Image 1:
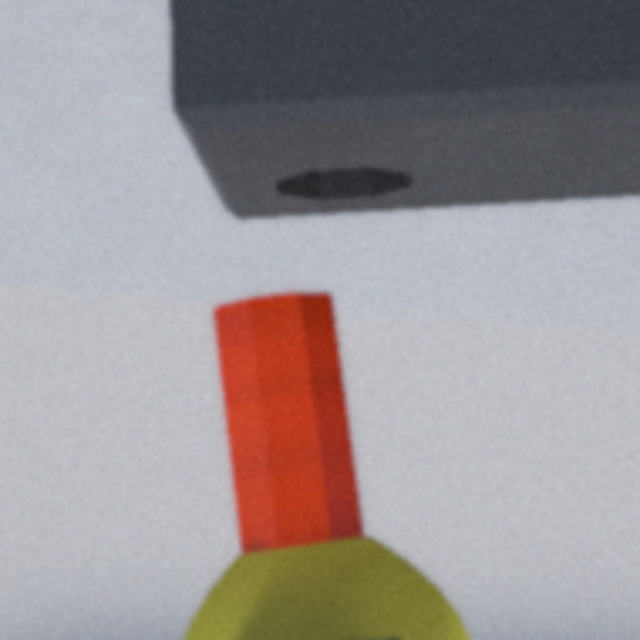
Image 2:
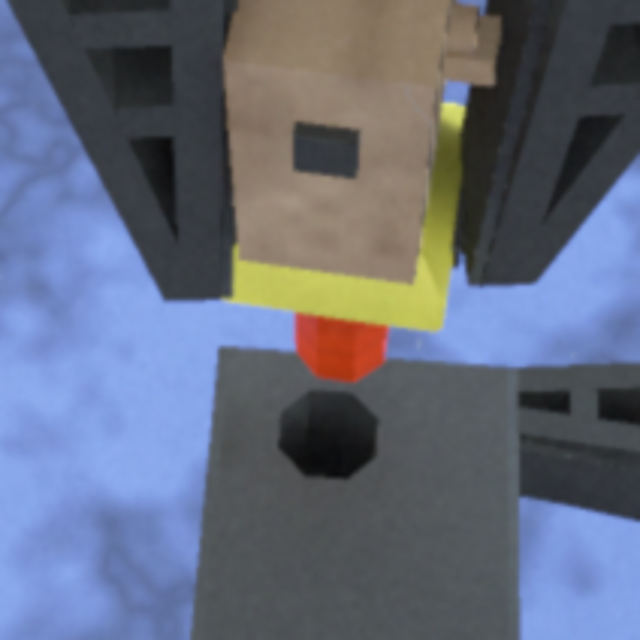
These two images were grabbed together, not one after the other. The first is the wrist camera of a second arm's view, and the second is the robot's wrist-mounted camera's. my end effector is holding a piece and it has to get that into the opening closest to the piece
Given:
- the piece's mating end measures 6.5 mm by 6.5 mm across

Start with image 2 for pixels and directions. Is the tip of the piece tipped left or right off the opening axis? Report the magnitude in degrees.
Right, 2°
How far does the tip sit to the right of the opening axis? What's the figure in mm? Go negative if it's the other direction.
+0.2
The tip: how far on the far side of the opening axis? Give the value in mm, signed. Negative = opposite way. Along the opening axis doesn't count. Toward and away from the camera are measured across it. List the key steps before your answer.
Image 2: tip at [342, 342], opening at [328, 434]
Image 1: tip at [271, 301], opening at [344, 184]
Let g be the gap along the axis, d the offset away from image 2's camera, and s the offset to the right in image 2
s ≈ 0.2 mm
In image 2 it looks 6.8 mm out along the axis: 0.48 g + 0.88 d = 6.8
In image 1 it looks 6.1 mm out along the axis: 0.98 g - 0.22 s = 6.1
Solving: g = 6.3 mm, d = 4.3 mm
=> +4.3
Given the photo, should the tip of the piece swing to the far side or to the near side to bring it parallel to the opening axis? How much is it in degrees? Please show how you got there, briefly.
Tip at [342, 342]
30 mm back along its center line: [349, 109]
If it were straight, that would be at [375, 75]
The difference has a component of 34.8 px to the near side
At about 13.38 px/mm, that's 34.8 / 13.38 = 2.6 mm
Its tail end leans asin(2.6 / 30) = 5° that way, so its tip points to the far side
=> Near side, 5°
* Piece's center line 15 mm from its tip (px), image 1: [307, 586]
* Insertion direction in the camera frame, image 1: [-0.05, -0.95, 0.30]
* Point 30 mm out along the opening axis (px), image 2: [357, 198]
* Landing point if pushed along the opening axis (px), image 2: [336, 385]
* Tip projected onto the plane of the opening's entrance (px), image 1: [267, 187]
